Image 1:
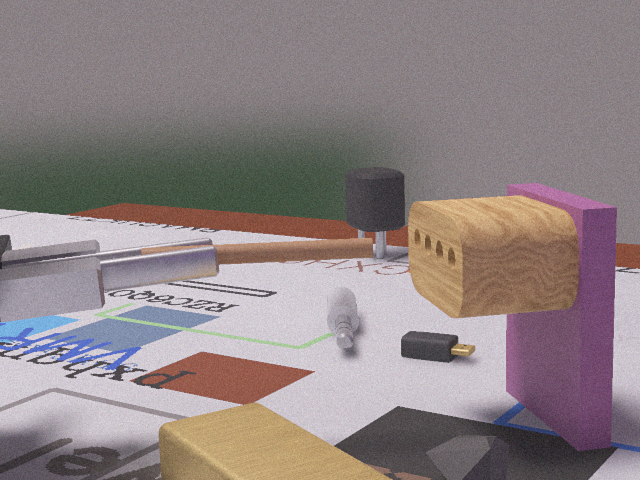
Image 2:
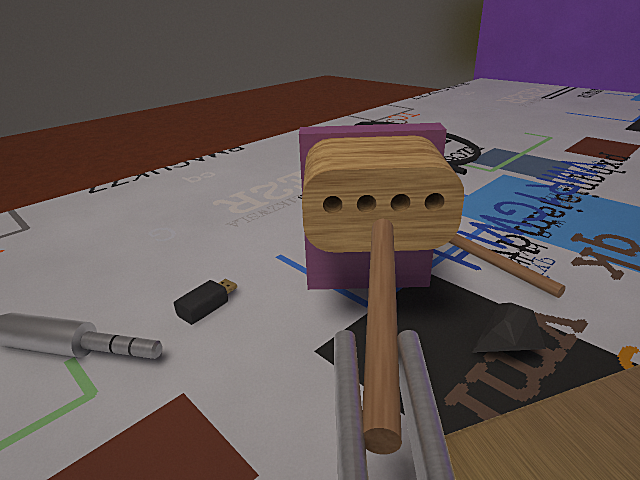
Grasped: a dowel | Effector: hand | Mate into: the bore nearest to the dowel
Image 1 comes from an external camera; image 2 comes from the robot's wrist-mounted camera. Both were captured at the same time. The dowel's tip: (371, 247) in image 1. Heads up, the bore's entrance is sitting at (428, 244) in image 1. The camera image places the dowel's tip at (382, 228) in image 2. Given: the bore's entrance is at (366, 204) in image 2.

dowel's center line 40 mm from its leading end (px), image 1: (234, 253)
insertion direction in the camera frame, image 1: [0.98, -0.07, 0.20]
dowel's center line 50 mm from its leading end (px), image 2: (381, 360)
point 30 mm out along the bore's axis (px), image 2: (377, 253)
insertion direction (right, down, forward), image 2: [0.00, -0.49, 0.87]
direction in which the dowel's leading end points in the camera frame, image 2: [0.13, -0.49, 0.86]
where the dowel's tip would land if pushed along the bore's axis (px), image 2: (375, 201)
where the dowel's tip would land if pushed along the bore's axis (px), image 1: (430, 243)
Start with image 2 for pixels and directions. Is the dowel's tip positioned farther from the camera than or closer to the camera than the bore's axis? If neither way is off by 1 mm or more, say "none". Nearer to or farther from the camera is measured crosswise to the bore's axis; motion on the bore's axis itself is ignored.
none
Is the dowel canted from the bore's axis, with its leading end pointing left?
no
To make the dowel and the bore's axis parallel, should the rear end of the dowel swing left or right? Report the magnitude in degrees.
right, 7°
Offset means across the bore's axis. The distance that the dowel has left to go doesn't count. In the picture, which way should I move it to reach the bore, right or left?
left
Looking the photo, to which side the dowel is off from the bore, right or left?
Right
